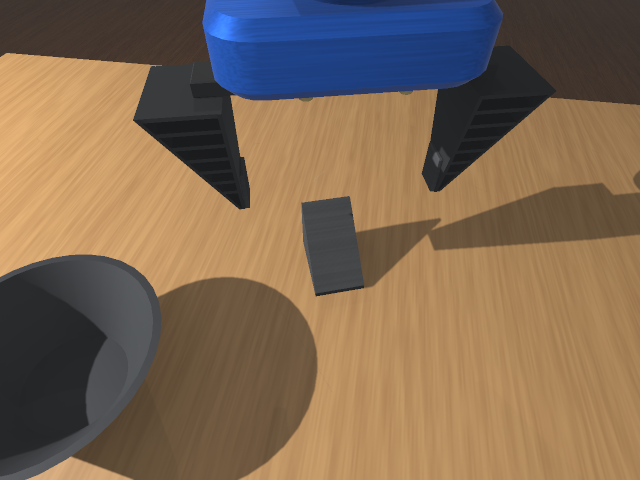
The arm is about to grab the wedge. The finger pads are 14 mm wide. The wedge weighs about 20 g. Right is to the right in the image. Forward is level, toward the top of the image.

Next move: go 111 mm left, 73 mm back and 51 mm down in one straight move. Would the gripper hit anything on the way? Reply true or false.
true
